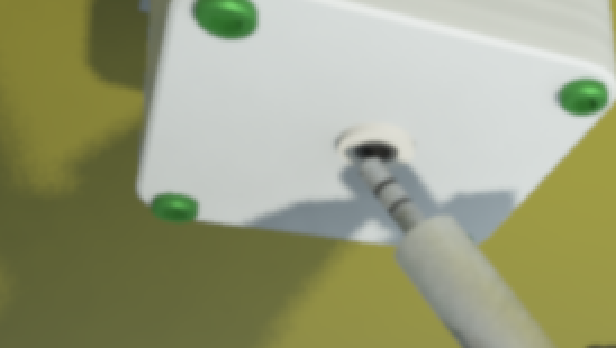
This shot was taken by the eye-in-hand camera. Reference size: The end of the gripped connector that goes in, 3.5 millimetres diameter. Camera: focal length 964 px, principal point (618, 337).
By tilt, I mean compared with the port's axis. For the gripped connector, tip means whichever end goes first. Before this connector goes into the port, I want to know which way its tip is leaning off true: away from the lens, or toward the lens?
Away from the lens
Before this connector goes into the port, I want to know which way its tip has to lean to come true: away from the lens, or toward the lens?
Toward the lens
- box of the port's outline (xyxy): [361, 144, 391, 159]
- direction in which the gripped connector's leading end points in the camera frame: [-0.61, -0.75, 0.26]
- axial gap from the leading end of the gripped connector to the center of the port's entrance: 4.3 mm
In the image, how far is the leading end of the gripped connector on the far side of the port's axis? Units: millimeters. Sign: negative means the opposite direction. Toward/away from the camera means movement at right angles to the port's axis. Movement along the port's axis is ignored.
-3.7
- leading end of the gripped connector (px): (367, 165)
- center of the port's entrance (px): (376, 151)
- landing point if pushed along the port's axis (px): (367, 137)
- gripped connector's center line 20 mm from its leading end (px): (451, 273)
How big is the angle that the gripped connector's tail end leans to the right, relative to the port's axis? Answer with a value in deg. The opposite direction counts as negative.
31
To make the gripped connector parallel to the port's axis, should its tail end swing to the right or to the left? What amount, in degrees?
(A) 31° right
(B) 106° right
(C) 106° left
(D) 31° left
D
